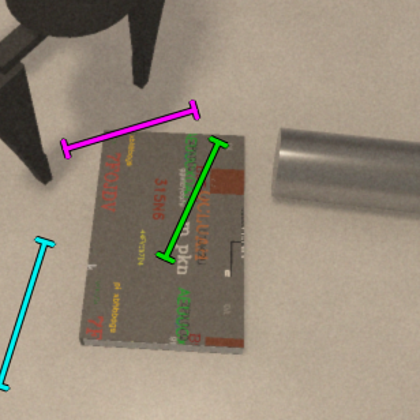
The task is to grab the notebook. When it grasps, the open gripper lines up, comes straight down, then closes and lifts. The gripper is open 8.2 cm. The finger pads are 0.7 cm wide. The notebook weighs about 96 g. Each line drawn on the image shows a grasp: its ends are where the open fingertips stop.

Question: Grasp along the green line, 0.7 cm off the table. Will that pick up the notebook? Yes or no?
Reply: No
